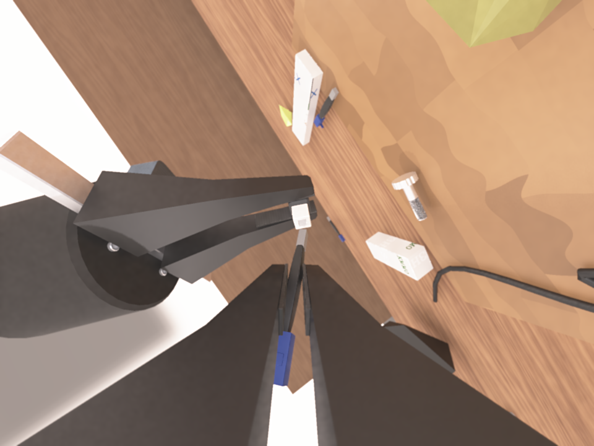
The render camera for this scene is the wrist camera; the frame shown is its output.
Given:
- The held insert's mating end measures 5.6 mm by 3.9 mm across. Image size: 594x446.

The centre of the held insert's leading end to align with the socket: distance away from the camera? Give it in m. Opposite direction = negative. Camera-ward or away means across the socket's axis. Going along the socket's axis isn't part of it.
-0.0038
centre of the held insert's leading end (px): [303, 231]
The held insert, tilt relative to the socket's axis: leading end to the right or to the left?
right
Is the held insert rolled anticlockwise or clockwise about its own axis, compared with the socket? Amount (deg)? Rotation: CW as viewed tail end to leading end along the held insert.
Can't tell exactly from this view: somewhere between 20° clockwise and 19° anticlockwise. A closer look or another angle would help.
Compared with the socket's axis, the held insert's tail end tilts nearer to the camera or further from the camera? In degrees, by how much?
nearer, 2°
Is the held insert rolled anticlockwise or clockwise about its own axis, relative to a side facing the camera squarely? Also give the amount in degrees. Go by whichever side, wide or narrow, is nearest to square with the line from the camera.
Hard to tell from this view: probably between 10° clockwise and 29° anticlockwise. A closer look or another angle would help.
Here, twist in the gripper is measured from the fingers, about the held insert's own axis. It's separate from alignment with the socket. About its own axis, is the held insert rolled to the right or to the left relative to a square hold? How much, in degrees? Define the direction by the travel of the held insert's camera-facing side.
Unclear from this view: somewhere between 25° left and 14° right. A closer look or another angle would help.
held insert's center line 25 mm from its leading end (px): [295, 276]
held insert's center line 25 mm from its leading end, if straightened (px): [311, 276]
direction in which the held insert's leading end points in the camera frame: [0.17, -0.81, 0.57]
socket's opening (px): [302, 223]
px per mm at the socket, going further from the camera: 1.1
